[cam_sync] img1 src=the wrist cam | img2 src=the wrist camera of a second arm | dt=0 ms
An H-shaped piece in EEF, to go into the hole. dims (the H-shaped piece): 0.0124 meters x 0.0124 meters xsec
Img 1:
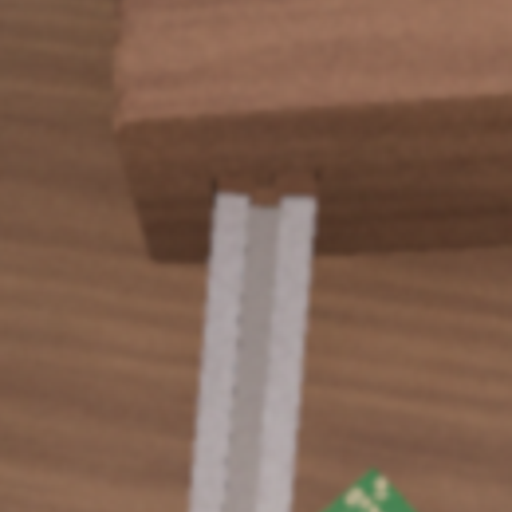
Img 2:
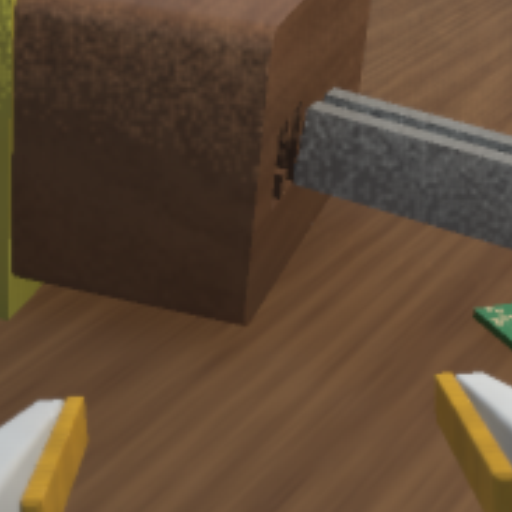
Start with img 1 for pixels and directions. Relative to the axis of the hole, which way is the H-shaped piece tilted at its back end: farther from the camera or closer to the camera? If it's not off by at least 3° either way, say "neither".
farther

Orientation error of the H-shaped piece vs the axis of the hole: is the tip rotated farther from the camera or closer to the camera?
closer

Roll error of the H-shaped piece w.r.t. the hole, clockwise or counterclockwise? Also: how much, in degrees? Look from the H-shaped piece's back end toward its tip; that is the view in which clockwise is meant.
clockwise, 2°

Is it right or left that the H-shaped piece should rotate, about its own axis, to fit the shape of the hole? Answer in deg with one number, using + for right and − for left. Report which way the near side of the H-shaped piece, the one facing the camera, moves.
-2

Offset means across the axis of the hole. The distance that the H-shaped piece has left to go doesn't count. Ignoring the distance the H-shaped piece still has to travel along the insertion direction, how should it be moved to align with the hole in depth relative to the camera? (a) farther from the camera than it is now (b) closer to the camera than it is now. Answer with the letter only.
a

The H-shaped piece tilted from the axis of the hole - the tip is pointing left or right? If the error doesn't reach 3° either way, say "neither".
right

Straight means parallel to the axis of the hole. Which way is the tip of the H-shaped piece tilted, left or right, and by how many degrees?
Right, 6 degrees

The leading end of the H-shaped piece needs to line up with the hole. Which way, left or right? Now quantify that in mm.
0.0 mm

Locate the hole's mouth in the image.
(265, 197)

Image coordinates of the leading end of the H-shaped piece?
(265, 210)

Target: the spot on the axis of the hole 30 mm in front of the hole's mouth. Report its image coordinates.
(268, 415)

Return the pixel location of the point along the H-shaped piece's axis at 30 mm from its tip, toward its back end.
(246, 437)

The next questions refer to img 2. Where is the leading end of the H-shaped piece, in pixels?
(312, 134)

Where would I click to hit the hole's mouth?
(286, 155)

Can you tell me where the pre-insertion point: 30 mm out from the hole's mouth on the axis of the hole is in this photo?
(478, 189)

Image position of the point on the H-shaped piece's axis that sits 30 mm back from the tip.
(500, 188)

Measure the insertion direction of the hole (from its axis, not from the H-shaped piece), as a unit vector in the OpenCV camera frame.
[-0.93, -0.21, 0.29]

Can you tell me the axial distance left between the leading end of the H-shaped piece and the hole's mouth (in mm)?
3.6 mm

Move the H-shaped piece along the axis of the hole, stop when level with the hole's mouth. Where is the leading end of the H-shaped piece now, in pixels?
(289, 131)

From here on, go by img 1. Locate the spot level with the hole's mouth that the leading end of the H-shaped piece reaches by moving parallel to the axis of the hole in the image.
(264, 184)
